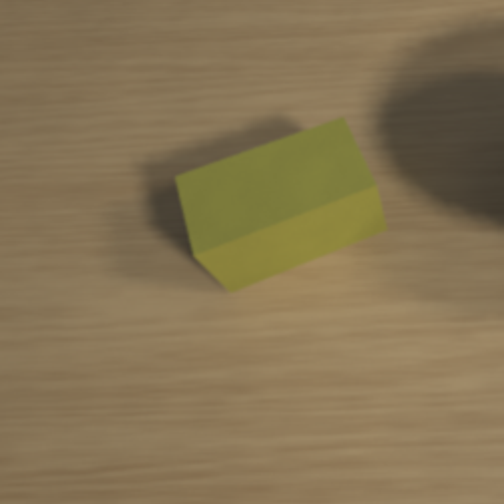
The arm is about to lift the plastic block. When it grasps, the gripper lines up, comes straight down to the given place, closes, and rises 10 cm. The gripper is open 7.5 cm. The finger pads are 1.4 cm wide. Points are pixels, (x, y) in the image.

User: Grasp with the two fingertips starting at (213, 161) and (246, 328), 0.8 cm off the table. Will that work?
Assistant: Yes
